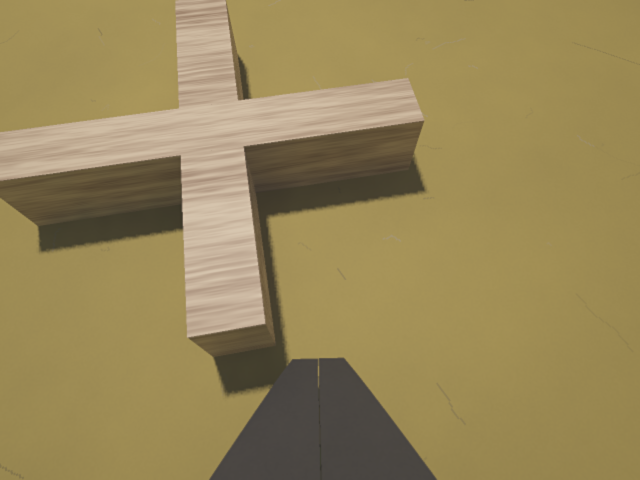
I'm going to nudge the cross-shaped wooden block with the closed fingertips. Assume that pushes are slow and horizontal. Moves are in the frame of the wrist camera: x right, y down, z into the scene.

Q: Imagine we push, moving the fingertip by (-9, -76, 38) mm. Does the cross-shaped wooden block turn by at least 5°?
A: Yes.
